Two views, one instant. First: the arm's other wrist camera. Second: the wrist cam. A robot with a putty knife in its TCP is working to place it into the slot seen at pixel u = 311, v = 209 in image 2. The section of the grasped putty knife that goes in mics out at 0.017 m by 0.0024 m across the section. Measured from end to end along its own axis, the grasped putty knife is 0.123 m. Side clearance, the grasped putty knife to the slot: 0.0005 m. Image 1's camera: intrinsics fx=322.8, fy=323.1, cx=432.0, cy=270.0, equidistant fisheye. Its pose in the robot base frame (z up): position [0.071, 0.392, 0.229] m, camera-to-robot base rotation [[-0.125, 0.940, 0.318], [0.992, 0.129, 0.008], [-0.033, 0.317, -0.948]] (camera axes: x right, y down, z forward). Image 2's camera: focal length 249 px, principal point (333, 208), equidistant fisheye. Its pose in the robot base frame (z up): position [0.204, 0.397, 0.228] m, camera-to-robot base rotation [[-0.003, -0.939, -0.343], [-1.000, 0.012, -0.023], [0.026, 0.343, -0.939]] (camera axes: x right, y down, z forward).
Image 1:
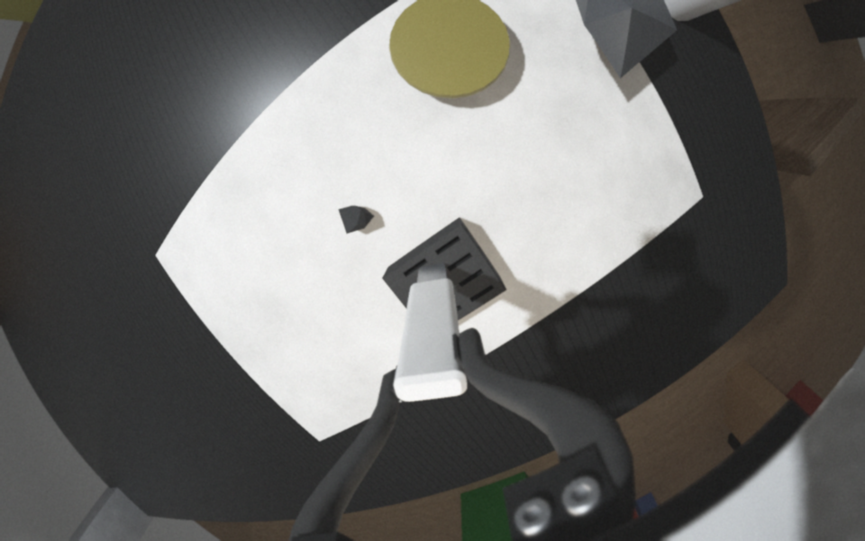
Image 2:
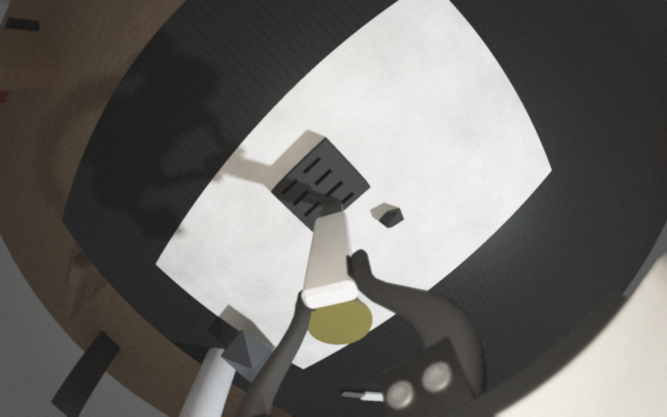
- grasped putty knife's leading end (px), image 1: (432, 265)
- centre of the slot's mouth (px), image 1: (459, 261)
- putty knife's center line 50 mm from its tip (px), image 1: (431, 297)
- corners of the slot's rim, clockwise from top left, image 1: (446, 267), (469, 252), (472, 256), (449, 271)
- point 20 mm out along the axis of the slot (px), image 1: (461, 271)
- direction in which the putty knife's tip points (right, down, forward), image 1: [0.00, -0.33, 0.94]
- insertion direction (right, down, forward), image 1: [0.03, -0.32, 0.95]
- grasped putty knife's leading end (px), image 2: (332, 203)
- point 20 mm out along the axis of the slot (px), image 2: (310, 217)
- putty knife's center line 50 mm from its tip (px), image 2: (331, 227)
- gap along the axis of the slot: 0 mm
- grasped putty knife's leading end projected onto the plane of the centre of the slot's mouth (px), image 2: (332, 203)
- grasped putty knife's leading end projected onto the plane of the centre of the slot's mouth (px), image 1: (432, 265)
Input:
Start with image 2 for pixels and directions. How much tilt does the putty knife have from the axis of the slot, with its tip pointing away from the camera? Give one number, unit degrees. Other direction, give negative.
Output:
0.6
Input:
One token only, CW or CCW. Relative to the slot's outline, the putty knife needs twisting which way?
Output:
CCW
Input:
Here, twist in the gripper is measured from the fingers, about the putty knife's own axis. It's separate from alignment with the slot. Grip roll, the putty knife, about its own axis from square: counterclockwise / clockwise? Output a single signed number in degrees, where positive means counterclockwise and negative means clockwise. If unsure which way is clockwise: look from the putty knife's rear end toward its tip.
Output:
-23.8
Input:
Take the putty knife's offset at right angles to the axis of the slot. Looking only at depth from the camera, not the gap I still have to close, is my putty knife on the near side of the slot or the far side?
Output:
It's on the near side.
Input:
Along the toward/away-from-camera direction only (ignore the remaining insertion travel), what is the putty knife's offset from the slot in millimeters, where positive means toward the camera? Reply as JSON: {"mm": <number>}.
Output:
{"mm": 6}
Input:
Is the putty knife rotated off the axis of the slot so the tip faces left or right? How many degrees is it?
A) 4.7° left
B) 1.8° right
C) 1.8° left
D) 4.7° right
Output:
B
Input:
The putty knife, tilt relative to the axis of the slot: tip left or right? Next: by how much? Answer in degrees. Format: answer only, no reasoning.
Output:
right, 1.8°
